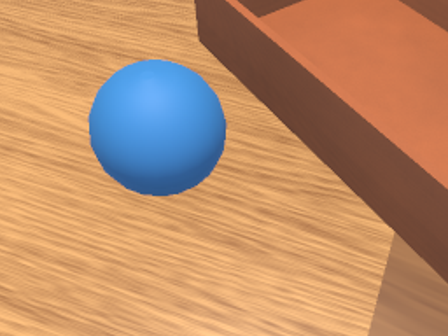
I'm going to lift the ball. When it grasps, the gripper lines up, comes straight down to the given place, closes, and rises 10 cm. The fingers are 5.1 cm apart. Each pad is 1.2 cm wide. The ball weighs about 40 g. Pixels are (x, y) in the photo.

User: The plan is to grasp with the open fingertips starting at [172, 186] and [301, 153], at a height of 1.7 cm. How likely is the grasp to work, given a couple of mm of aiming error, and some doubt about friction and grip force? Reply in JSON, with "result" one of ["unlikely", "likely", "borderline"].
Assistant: {"result": "unlikely"}
